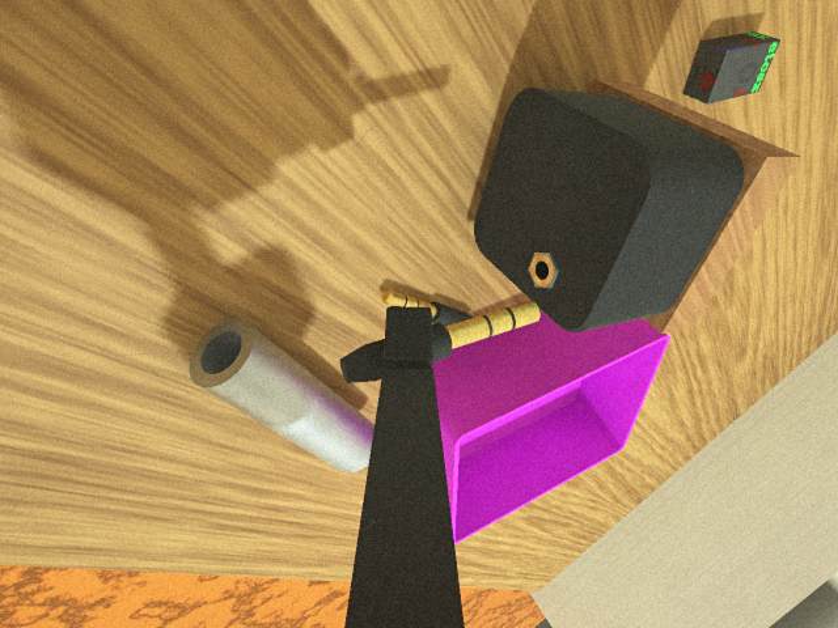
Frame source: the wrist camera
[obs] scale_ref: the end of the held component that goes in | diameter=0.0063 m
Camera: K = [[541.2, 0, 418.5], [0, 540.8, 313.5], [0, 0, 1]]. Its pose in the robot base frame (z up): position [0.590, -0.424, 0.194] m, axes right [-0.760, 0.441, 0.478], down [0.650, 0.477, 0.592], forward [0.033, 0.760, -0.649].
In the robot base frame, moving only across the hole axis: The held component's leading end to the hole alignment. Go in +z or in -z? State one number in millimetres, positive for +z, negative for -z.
-27
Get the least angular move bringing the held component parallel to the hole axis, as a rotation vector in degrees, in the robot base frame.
[-3, -3, -12]
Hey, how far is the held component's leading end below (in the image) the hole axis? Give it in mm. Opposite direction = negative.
12
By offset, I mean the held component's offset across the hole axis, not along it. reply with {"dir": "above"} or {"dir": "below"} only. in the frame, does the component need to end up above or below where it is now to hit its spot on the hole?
{"dir": "above"}
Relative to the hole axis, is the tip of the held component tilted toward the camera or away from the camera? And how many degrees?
11 deg toward
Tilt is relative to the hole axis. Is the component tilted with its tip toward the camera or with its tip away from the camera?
It's tilted 11° with its tip toward the camera.
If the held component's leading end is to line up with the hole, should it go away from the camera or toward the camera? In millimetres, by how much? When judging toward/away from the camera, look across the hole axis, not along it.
25 mm away
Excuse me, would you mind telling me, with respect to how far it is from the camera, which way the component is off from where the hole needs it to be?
Too near the camera
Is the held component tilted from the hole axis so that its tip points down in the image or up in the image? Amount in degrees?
7 deg up
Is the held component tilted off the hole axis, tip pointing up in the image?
yes
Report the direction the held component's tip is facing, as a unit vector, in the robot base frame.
[-0.85, 0.52, 0.07]
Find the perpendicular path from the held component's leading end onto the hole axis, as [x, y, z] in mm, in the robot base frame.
[4.9, 5.1, -27.1]
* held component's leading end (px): (536, 310)
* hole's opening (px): (542, 270)
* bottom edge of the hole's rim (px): (543, 279)
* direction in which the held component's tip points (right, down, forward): [0.91, -0.27, 0.32]
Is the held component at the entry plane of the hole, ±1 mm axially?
no
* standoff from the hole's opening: 28 mm
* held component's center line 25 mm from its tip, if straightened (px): (466, 323)
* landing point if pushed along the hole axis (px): (603, 297)
